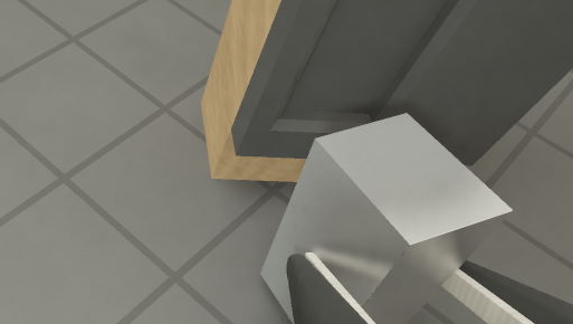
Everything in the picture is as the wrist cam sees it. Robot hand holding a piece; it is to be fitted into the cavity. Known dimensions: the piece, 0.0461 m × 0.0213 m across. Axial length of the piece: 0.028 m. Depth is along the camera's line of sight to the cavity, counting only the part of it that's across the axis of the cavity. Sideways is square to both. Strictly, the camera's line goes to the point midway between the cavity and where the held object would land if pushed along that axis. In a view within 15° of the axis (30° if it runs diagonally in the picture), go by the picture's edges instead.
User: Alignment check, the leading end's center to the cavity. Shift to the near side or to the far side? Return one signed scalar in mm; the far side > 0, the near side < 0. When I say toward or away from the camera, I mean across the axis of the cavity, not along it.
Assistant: -21.7
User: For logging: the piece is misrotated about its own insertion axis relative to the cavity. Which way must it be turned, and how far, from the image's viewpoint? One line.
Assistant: clockwise 4 degrees
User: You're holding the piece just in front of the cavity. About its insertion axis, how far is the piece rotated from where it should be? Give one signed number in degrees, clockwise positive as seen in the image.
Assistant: -4°
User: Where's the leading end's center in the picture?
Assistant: [323, 203]
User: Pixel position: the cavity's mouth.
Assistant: [380, 40]
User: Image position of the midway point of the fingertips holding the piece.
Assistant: [368, 261]
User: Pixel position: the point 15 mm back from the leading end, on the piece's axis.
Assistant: [362, 252]
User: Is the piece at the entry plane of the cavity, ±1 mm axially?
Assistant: No
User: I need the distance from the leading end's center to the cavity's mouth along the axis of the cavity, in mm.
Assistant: 19.3
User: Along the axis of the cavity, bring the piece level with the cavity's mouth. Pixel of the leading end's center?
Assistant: [306, 141]
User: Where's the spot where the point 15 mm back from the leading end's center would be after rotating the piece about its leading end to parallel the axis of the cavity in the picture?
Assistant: [338, 259]
